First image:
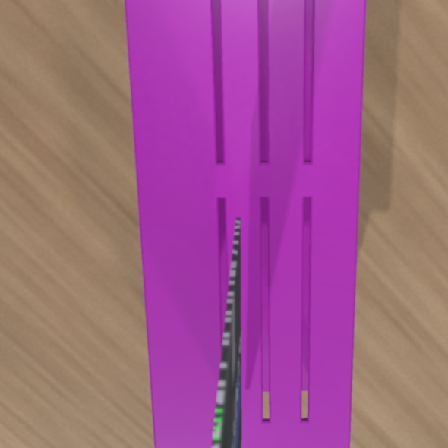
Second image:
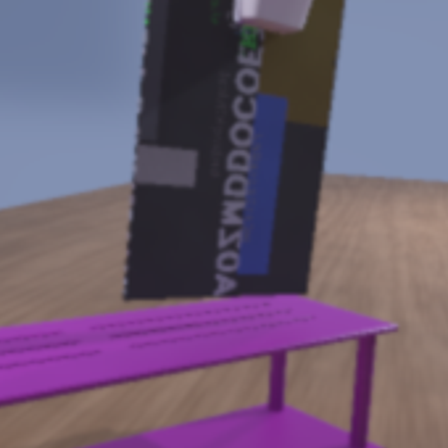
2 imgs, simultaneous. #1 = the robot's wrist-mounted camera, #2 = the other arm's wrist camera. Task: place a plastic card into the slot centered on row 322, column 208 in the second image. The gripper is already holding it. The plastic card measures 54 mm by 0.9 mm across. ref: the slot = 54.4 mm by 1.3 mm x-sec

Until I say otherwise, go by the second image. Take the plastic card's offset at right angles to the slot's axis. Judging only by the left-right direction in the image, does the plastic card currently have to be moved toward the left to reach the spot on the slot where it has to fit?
Yes

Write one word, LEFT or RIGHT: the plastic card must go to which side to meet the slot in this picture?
LEFT

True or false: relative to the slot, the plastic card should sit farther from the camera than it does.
True

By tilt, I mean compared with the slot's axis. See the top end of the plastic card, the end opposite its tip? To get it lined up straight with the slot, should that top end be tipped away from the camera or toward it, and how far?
Toward the camera, 2 degrees.

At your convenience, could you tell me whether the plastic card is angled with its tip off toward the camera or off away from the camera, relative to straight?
Toward

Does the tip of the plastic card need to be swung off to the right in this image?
Yes.

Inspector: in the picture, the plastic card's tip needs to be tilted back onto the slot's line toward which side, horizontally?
Right

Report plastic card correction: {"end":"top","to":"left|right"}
{"end":"top","to":"left"}
